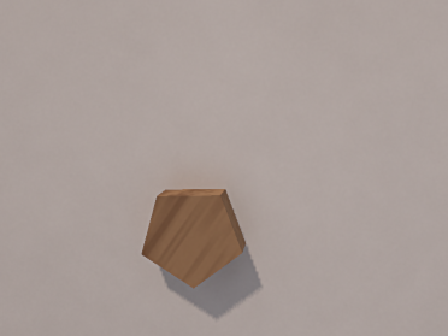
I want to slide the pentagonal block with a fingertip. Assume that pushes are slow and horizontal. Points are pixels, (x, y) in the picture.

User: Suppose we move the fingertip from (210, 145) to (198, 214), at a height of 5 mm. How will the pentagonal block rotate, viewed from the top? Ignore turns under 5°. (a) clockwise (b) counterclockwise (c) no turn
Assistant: c

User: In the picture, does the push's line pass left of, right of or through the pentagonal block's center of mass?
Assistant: Through it

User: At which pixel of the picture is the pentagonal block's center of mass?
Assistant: (194, 233)
